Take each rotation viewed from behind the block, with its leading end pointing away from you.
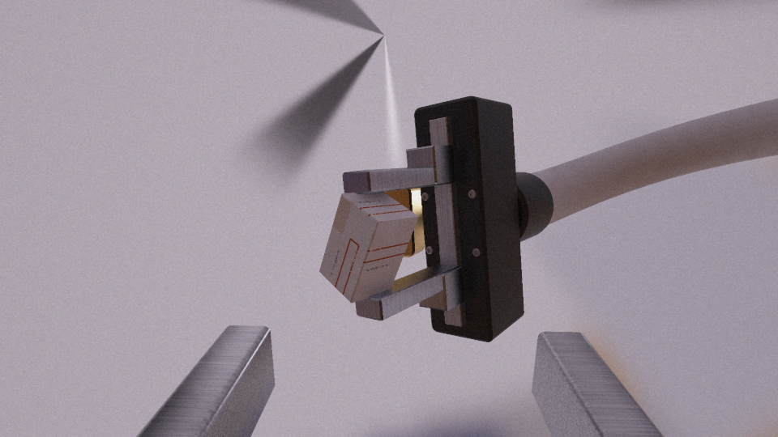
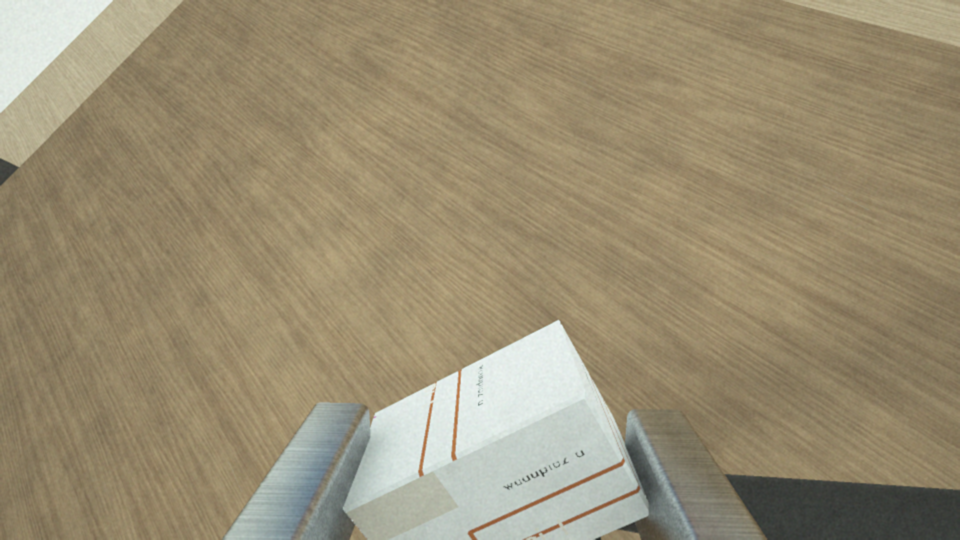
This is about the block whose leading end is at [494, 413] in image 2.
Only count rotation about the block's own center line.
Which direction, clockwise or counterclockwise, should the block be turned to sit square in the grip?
clockwise

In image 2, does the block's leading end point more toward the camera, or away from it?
away

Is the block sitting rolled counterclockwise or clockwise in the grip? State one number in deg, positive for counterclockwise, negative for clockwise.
29.6
